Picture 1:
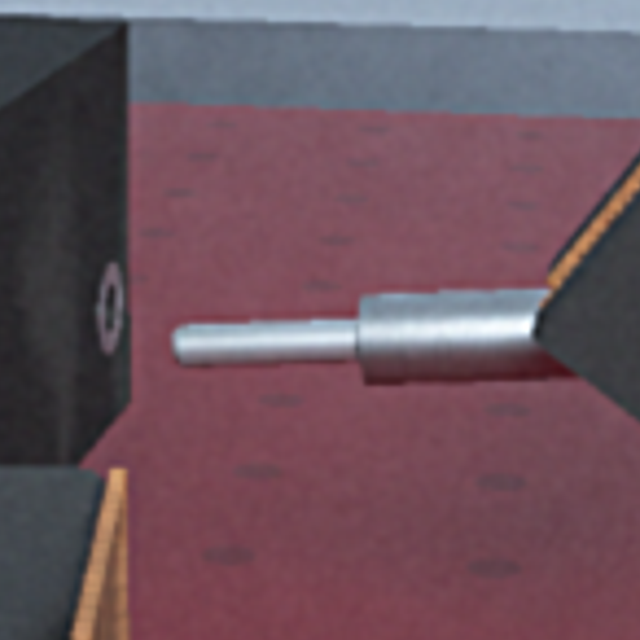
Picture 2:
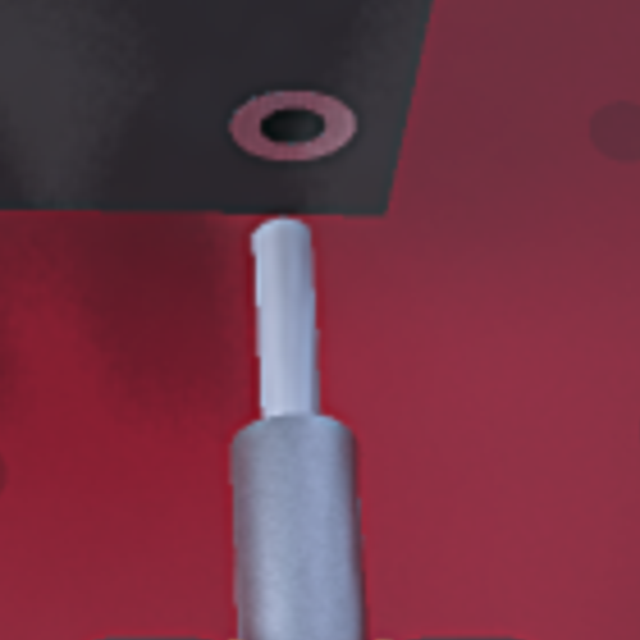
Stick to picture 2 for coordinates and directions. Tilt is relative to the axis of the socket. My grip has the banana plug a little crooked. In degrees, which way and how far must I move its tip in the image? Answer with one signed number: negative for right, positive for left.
-2°

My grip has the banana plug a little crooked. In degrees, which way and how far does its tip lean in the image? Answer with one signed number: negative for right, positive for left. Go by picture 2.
2°

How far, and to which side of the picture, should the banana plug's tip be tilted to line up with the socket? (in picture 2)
2° to the right

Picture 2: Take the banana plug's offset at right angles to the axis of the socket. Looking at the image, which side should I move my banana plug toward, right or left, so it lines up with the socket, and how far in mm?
Right, 0.8 mm

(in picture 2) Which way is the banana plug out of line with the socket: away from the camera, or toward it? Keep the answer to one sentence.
It is out of line away from the camera.

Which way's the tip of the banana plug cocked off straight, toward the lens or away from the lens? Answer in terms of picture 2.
Away

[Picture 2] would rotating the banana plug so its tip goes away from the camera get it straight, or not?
no

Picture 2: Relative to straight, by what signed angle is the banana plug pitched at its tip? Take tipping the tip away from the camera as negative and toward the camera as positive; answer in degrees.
-5°
